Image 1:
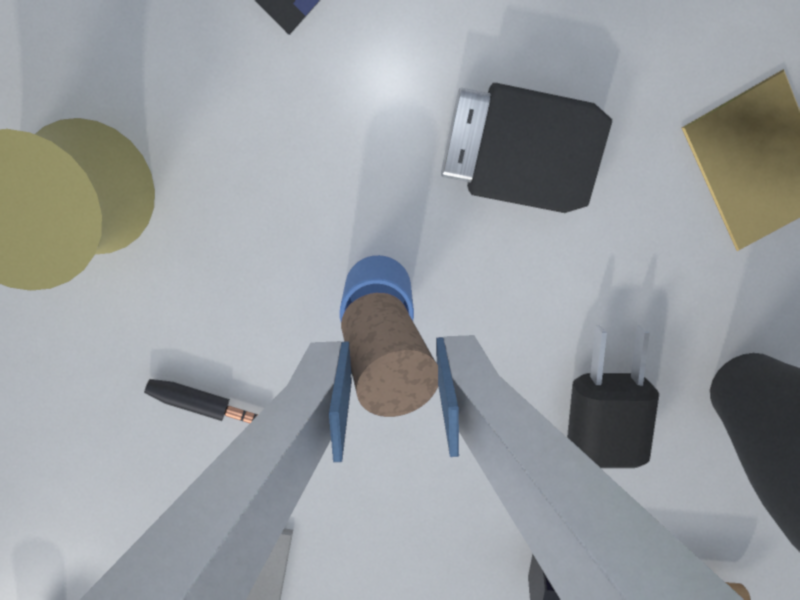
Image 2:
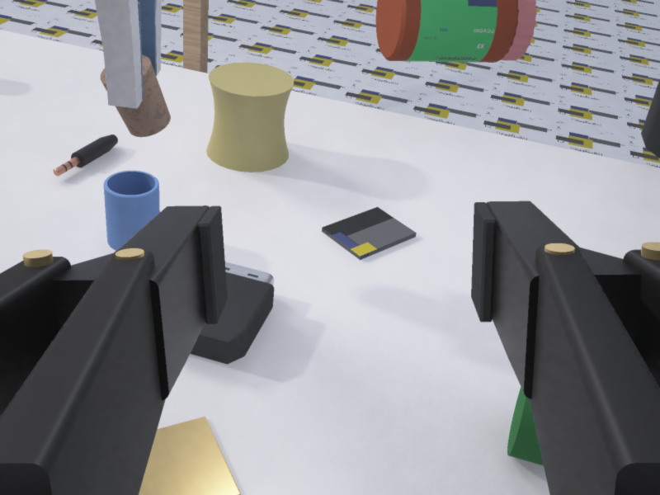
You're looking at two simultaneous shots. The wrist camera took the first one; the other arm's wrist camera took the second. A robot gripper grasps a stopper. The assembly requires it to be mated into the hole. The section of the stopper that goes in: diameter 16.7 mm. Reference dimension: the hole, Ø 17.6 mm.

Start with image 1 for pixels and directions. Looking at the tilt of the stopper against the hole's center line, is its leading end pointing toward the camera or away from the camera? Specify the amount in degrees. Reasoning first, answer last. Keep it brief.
Leading end at (374, 321)
20 mm back along its center line: (395, 376)
If it were straight, that would be at (372, 354)
The difference has a component of 23.3 px away from the camera
At about 4.51 px/mm, that's 23.3 / 4.51 = 5.2 mm
Its rear end leans asin(5.2 / 20) = 15° that way, so its leading end points toward the camera
Answer: 15° toward
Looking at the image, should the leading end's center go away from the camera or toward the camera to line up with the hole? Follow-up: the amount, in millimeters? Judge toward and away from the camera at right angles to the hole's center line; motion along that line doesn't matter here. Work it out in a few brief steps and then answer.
Image 1: leading end at (374, 321), hole at (376, 314)
Image 2: leading end at (149, 122), hole at (131, 183)
Let g be the gap along the axis, d the offset away from image 1's camera, and s the offset to the right in image 1
s ≈ -0.6 mm
In image 1 it looks 1.5 mm out along the axis: 0.33 g + 0.94 d = 1.5
In image 2 it looks 21.1 mm out along the axis: 0.87 g + 0.18 d - 0.47 s = 21.1
Solving: g = 25.4 mm, d = -7.3 mm
Answer: 7.3 mm away
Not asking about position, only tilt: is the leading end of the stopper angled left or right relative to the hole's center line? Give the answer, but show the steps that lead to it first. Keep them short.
Leading end at (374, 321)
20 mm back along its center line: (395, 376)
If it were straight, that would be at (372, 354)
The difference has a component of 24.9 px right
At about 4.9 px/mm, that's 24.9 / 4.9 = 5.1 mm
Its rear end leans asin(5.1 / 20) = 15° that way, so its leading end points left
Answer: left
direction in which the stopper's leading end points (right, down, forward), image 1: [-0.25, -0.55, 0.80]
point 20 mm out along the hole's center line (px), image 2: (129, 134)
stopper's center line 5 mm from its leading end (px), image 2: (144, 111)
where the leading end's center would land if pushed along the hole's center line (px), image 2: (151, 185)
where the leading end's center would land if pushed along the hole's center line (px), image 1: (376, 288)
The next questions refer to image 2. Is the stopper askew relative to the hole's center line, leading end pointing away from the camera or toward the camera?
away
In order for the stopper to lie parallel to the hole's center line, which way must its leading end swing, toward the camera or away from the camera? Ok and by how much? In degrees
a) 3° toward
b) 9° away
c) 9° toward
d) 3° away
c
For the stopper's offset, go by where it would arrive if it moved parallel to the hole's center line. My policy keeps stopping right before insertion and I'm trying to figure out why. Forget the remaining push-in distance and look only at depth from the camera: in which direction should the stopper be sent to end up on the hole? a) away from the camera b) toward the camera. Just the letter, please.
a
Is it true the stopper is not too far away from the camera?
Yes
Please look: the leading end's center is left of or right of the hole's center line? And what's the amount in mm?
7.2 mm right
